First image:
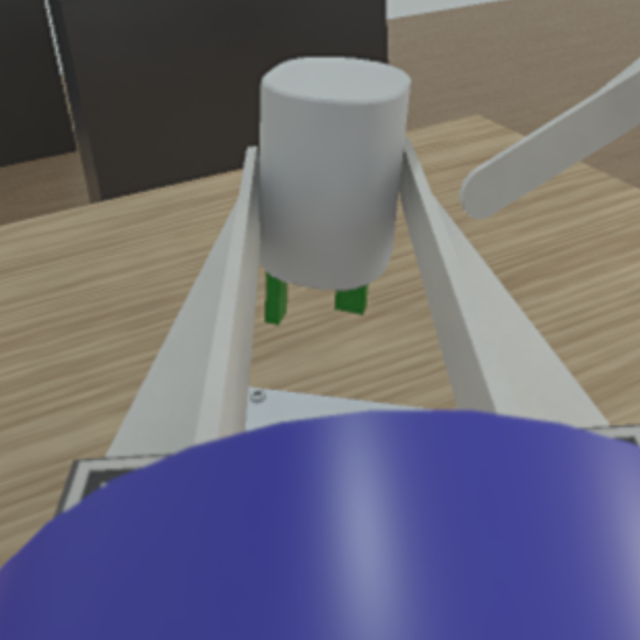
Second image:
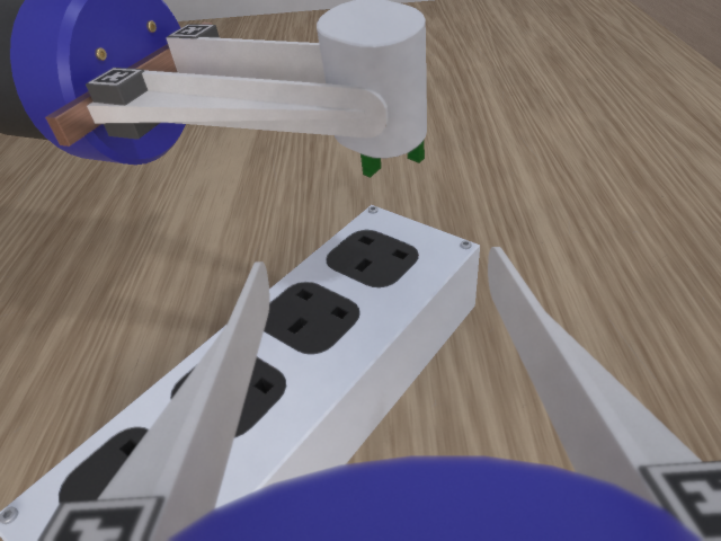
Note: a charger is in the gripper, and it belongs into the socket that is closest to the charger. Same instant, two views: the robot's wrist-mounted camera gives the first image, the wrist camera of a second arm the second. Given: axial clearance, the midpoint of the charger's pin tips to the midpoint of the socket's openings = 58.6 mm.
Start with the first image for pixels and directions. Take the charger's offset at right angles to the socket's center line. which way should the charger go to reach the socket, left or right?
left
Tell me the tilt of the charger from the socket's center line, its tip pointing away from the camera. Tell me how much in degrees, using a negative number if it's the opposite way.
-1
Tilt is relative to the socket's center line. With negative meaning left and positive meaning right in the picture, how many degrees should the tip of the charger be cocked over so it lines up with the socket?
7°
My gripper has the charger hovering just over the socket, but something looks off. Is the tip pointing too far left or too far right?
Too far left.
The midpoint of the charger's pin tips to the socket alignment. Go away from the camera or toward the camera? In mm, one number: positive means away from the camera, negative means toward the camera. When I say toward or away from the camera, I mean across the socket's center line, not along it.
-10.2
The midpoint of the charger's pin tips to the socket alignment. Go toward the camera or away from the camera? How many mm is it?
Toward, 10.2 mm
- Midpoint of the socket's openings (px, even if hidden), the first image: (327, 497)
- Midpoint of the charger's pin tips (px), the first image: (323, 304)
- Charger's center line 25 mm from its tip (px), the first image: (328, 220)
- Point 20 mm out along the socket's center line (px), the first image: (322, 444)
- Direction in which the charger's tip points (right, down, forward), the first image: [-0.05, 0.93, 0.37]
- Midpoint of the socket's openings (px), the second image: (372, 256)
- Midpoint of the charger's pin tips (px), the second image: (382, 162)
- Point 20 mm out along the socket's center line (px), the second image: (369, 225)
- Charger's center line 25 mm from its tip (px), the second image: (378, 113)
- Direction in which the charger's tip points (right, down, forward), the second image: [0.09, 0.66, 0.75]
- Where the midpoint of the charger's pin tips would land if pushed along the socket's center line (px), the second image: (388, 264)
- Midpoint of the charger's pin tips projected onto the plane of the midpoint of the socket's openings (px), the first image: (335, 469)
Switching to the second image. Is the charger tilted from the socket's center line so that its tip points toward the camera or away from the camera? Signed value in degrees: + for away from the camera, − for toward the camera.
+7
